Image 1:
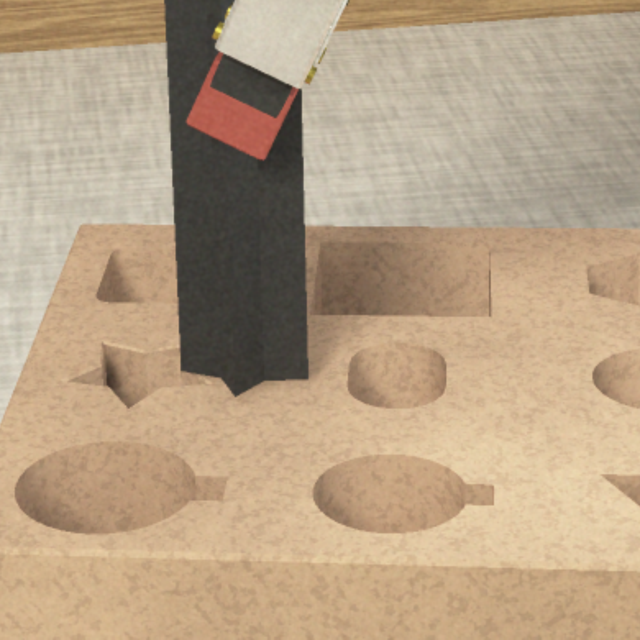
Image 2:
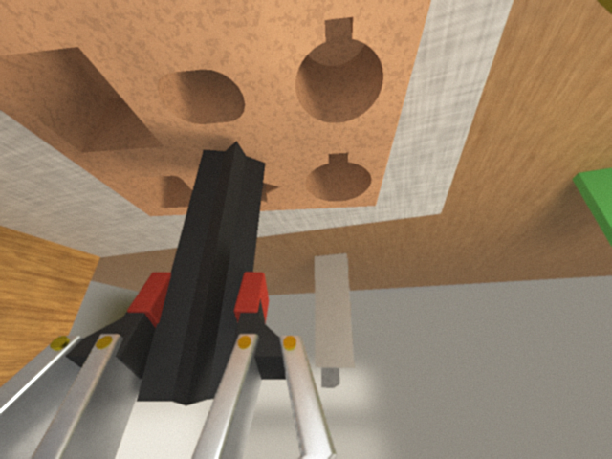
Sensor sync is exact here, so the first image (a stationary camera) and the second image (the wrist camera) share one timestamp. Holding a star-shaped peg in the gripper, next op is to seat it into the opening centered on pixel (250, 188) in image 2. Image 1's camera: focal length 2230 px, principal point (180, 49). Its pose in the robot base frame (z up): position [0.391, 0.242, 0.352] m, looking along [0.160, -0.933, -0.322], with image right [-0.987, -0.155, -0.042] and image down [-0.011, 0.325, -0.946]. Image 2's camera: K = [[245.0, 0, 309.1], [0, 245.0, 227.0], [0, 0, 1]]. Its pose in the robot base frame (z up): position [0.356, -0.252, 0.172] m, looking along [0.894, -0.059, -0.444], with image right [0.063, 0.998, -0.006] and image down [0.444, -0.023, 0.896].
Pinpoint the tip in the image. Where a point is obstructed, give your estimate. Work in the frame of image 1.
(248, 365)

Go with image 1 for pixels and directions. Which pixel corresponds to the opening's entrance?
(139, 370)

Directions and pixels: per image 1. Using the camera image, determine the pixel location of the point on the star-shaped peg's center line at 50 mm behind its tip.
(242, 197)

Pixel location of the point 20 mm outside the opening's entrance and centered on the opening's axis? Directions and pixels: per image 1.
(135, 304)

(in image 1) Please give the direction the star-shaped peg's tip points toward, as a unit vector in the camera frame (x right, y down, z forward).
[0.04, 0.95, 0.32]

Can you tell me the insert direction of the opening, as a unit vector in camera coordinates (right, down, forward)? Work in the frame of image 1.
[0.04, 0.95, 0.32]

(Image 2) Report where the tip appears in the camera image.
(235, 162)

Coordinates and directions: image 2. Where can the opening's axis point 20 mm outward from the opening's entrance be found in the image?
(247, 212)

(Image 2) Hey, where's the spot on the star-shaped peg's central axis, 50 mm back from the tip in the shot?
(221, 237)

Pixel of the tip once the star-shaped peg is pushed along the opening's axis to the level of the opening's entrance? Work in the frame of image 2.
(235, 159)

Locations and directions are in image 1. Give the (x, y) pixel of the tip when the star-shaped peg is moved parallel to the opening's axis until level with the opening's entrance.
(248, 372)

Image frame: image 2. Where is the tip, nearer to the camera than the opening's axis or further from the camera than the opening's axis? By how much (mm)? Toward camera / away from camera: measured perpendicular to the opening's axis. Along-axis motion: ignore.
Nearer, 27.8 mm

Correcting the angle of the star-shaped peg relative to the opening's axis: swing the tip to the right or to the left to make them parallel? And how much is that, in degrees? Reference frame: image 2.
Left, 0.1°

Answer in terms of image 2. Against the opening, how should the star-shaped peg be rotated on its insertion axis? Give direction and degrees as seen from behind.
Anticlockwise 5.8°

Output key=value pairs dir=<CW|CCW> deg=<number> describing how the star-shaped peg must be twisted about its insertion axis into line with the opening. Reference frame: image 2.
dir=CCW deg=5.8

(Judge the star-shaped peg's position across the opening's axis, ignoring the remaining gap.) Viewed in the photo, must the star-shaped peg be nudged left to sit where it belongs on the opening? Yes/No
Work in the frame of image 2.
No

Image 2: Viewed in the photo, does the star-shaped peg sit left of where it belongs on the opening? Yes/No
Yes
